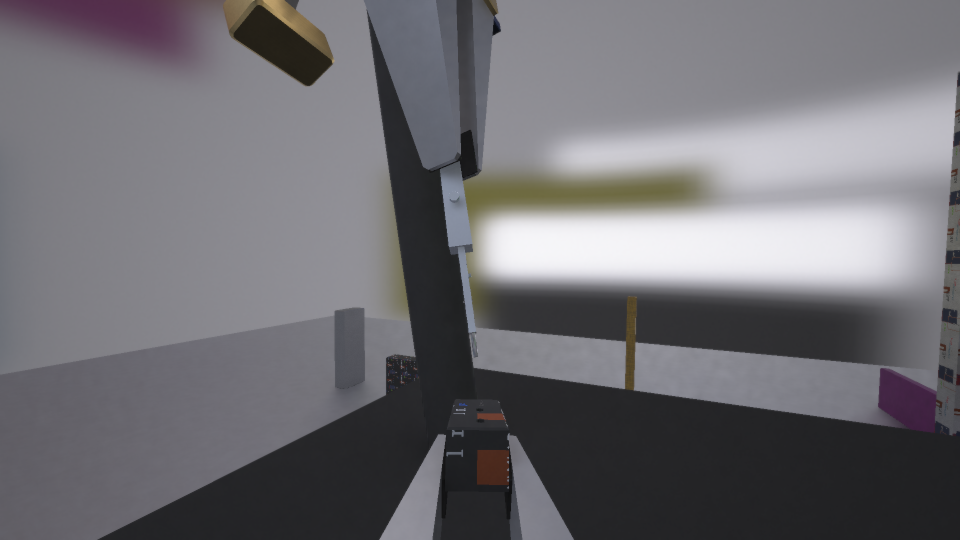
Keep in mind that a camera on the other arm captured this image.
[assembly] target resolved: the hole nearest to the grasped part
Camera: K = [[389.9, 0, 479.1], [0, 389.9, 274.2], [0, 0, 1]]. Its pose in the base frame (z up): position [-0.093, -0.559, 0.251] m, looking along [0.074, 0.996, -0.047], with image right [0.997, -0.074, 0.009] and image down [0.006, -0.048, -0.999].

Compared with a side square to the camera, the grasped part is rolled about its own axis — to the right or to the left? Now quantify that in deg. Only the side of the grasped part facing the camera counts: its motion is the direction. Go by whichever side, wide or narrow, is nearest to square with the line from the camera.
Unclear from this view: somewhere between 14° left and 24° right. A closer look or another angle would help.
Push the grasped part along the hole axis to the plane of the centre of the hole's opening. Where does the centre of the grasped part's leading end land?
(474, 409)
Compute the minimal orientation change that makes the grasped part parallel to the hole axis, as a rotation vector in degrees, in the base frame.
[6, 8, -2]
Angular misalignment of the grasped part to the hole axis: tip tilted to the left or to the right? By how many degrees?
9° right
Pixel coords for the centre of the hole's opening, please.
(479, 409)
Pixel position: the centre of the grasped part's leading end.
(475, 357)
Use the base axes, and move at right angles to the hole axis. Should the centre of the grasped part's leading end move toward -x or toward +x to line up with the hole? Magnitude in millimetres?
1.6 mm +x
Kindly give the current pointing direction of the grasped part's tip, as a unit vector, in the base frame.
[0.13, -0.28, -0.95]
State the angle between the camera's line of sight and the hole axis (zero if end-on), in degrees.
79
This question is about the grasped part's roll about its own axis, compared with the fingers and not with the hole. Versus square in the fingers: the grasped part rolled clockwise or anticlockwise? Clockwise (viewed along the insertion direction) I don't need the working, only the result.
Anticlockwise
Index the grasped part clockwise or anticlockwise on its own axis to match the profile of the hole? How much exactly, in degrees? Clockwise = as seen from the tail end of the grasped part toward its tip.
Can't tell exactly from this view: somewhere between 11° clockwise and 27° anticlockwise. I'd look again from closer, or from another side.
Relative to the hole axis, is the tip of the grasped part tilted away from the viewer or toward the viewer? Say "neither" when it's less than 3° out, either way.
Toward
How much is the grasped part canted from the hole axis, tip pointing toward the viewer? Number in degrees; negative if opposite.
5
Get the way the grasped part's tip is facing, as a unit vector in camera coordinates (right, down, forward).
[0.14, 0.97, -0.22]
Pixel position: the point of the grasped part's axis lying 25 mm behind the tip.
(466, 284)
